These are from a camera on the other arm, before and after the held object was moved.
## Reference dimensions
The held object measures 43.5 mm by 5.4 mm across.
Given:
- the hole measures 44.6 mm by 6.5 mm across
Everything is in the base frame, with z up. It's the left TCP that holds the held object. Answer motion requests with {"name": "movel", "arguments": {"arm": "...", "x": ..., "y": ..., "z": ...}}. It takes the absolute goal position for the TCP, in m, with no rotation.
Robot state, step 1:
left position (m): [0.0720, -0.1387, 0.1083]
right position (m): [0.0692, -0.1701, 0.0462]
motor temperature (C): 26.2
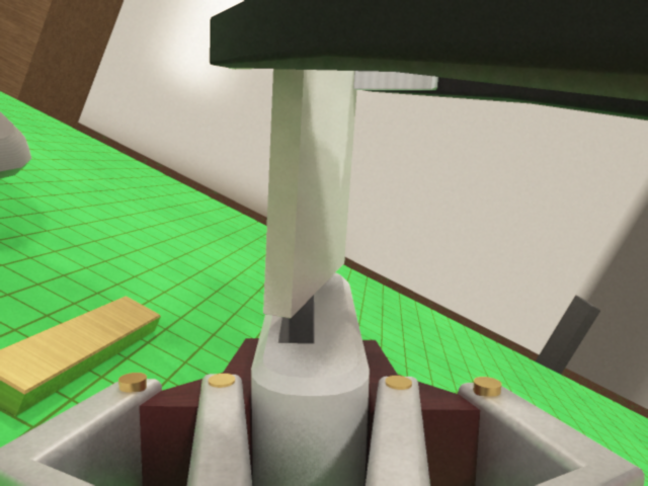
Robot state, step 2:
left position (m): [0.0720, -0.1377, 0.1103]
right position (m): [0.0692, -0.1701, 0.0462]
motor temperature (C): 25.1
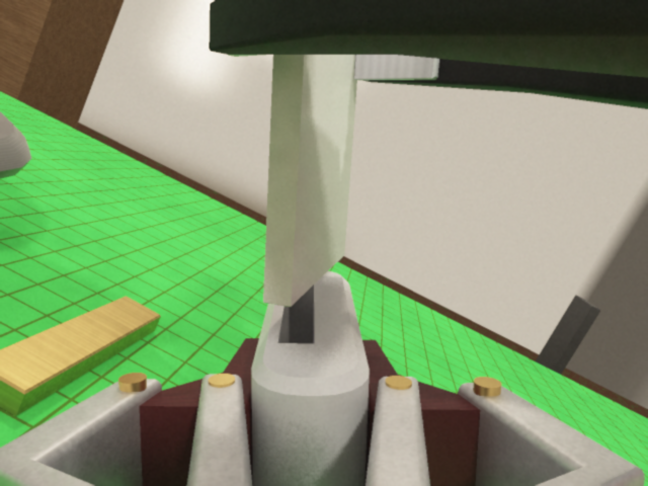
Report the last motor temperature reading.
25.1 C
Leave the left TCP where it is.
{"name": "movel", "arguments": {"arm": "left", "x": 0.0720, "y": -0.1377, "z": 0.1103}}
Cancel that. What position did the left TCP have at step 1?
[0.0720, -0.1387, 0.1083]
